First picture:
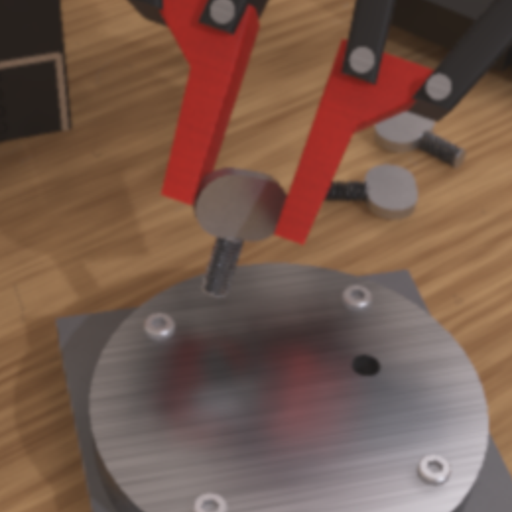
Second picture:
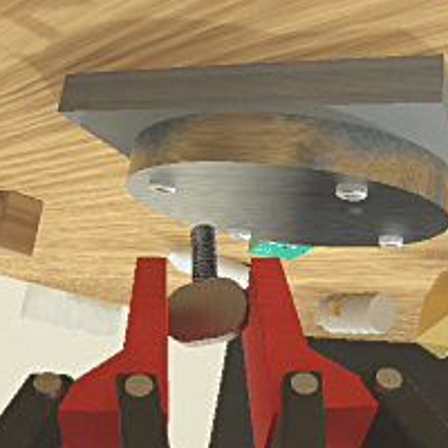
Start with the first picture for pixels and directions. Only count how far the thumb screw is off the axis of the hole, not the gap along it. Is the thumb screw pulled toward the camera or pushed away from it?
pushed

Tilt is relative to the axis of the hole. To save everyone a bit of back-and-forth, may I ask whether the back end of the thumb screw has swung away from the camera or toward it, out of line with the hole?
Away

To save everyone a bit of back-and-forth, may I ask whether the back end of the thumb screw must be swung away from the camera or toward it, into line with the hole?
Toward

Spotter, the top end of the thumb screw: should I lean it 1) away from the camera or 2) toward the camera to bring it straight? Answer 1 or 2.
2

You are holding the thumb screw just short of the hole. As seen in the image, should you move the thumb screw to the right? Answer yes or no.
Yes

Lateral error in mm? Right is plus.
-34.0 mm

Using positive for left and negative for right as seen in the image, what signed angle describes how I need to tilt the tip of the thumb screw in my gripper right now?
-12°
